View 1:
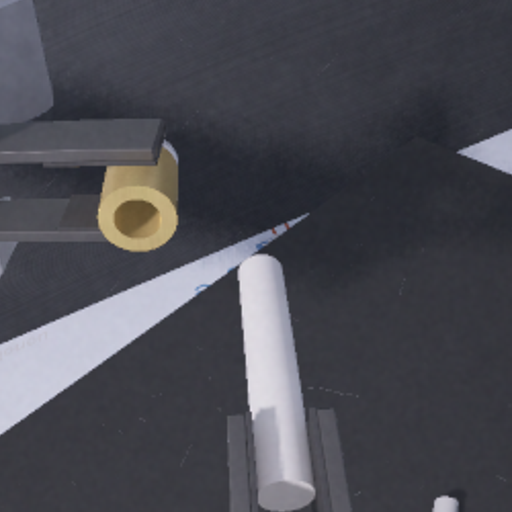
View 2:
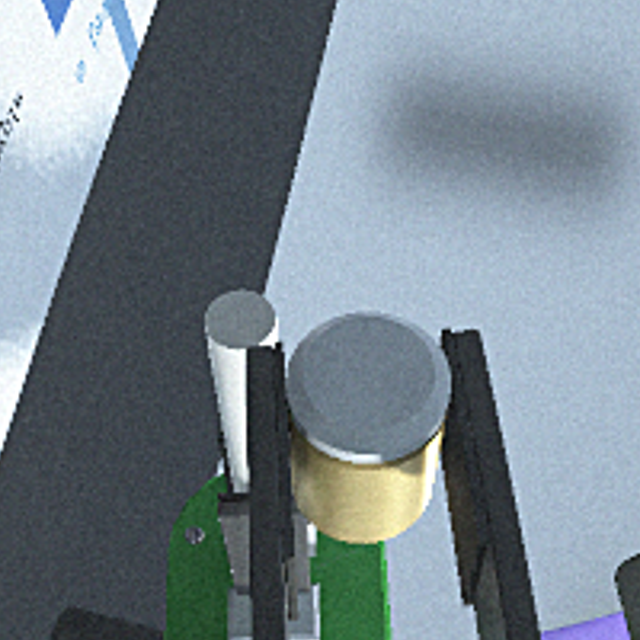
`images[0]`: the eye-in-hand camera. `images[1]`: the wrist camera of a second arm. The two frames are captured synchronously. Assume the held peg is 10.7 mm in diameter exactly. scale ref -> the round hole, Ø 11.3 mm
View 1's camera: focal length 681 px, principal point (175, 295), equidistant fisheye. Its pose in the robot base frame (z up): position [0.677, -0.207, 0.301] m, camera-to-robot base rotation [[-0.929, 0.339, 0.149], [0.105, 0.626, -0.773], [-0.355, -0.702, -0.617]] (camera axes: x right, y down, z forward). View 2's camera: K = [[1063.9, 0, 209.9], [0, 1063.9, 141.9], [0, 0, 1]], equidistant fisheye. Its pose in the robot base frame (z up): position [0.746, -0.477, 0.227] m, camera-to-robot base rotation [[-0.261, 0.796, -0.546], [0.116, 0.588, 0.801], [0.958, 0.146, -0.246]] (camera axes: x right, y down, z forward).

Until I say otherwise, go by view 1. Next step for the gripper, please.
Move the held peg 29.1 mm to the left and 14.6 mm toward the viewer. Then push it straight in.
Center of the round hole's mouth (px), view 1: (137, 219)
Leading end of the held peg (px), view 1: (260, 271)
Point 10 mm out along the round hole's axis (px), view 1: (134, 245)
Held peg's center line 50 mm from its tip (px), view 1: (279, 436)
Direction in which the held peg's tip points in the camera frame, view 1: [0.01, -0.66, 0.75]
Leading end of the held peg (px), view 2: (240, 319)
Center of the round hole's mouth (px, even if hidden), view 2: (362, 478)
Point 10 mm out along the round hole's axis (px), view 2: (360, 508)
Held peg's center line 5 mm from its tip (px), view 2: (242, 337)
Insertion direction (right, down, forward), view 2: [-0.09, -0.68, -0.72]
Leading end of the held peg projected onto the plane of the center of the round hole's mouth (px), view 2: (238, 310)
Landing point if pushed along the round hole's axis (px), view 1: (259, 265)
